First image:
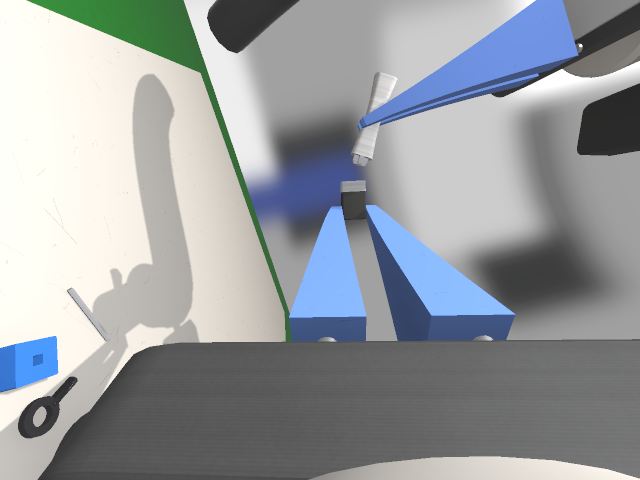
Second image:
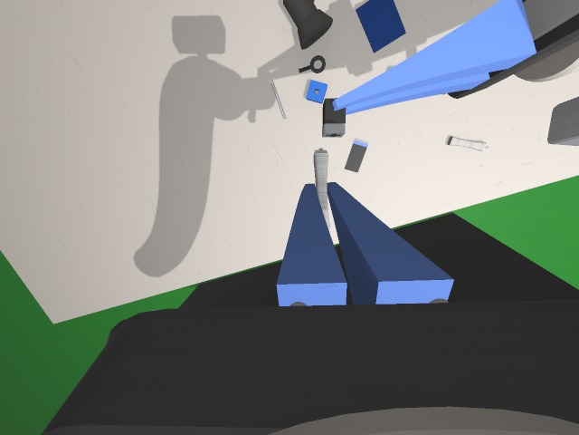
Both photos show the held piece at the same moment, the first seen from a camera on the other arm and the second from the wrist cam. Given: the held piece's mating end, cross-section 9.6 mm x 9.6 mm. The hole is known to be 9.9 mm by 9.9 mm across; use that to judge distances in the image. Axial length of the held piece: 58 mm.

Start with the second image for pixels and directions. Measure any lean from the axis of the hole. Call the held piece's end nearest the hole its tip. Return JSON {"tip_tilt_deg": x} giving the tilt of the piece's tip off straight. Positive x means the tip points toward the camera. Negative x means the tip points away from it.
{"tip_tilt_deg": -18.9}
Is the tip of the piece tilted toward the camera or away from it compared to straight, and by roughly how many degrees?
Away from the camera, 18.9°
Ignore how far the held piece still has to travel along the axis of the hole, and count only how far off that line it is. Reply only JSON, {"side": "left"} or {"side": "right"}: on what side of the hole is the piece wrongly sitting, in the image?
{"side": "left"}
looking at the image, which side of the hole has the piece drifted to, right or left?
left
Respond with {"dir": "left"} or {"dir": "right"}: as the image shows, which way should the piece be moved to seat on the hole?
{"dir": "right"}
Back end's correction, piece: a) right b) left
b
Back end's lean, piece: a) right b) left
a
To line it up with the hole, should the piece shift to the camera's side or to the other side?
the other side
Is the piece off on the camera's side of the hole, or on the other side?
the camera's side
